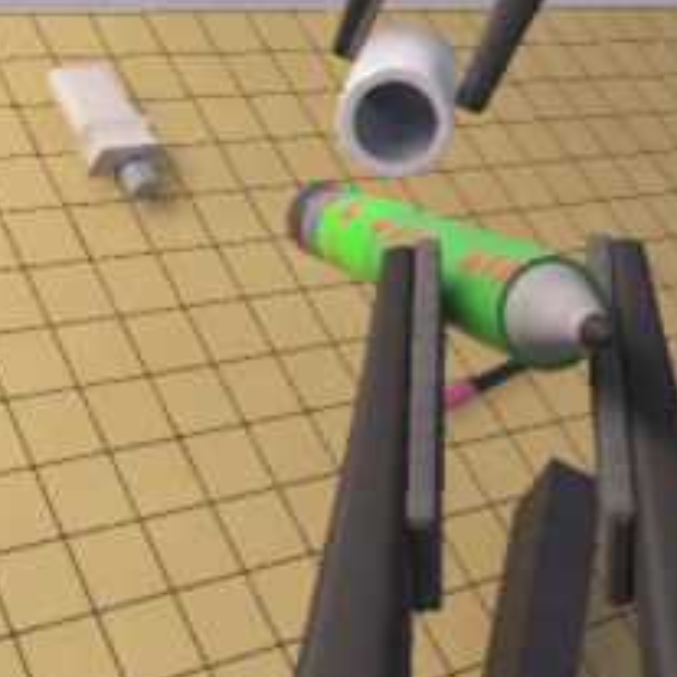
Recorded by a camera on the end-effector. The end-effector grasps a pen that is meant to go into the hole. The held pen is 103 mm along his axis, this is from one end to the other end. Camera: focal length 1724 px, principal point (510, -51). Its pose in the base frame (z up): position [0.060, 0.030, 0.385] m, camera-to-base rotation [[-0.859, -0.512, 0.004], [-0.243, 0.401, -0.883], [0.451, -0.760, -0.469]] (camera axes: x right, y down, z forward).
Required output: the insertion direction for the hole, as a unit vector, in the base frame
[0.08, -0.93, -0.36]

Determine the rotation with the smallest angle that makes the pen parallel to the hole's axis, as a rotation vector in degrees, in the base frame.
[-19, 2, -9]

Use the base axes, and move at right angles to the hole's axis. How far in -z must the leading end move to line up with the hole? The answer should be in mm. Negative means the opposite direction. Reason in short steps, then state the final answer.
Move right ≈ 6.4 mm, along [-0.86, -0.25, 0.45]
Move down in the image ≈ 0.9 mm, along [-0.51, 0.27, -0.82]
z: 6.4 × 0.45 + 0.9 × -0.82 = 2.1 mm
Answer: -2.1

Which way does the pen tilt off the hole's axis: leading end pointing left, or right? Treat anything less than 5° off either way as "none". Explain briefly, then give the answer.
Leading end at (320, 218)
50 mm back along its center line: (421, 260)
If it were straight, that would be at (270, 363)
The difference has a component of 149.5 px right
At about 9.85 px/mm, that's 149.5 / 9.85 = 15.2 mm
Its back end leans asin(15.2 / 50) = 18° that way, so its leading end points left
Answer: left

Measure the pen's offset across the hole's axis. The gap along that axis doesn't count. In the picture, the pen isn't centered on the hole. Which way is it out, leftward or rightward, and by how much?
Leftward, 6.4 mm

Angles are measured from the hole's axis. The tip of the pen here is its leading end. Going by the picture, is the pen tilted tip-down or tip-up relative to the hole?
tip-down

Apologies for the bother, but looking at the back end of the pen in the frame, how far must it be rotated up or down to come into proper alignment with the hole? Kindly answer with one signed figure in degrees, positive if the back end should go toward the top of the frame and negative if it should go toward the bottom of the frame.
-11°

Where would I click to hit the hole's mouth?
(394, 122)

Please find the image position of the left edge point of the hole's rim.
(352, 122)

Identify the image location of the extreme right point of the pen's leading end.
(347, 218)

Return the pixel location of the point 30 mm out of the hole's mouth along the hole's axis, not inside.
(382, 171)

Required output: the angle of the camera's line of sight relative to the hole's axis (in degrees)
14

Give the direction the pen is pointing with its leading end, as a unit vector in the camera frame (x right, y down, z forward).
[-0.31, 0.06, 0.95]

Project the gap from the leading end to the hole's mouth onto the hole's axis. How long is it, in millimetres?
Can't tell exactly when looking along the axis: probably 42 to 71 mm. A side view would settle it.

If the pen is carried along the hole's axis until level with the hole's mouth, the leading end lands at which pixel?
(355, 117)
